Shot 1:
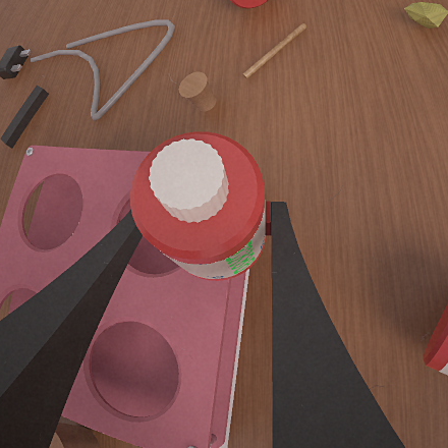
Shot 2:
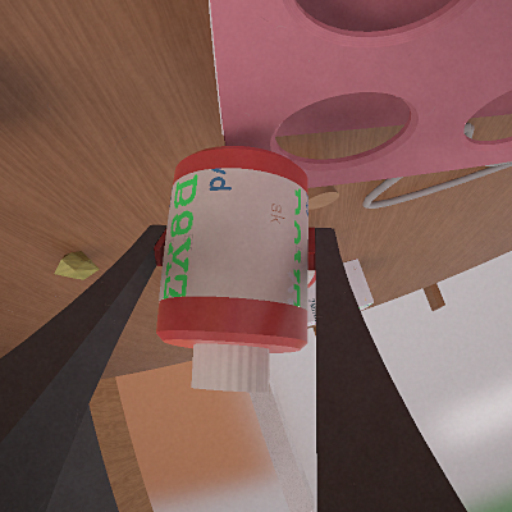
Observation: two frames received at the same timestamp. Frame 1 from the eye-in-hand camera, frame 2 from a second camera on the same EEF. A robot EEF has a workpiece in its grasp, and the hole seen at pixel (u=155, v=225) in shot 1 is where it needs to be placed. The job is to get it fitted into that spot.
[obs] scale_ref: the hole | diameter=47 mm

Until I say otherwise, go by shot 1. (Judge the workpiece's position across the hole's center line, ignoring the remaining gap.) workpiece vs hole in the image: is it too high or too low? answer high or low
low
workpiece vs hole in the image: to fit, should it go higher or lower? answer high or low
high
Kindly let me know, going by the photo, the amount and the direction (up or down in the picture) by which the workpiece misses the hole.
Down, 7.1 mm
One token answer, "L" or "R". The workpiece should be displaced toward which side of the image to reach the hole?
L
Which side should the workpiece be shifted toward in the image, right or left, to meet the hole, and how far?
Left, 35.3 mm
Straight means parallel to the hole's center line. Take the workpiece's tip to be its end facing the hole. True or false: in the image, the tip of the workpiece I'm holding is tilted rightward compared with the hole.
False
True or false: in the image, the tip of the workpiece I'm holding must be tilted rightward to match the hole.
True
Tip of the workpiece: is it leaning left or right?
Left.
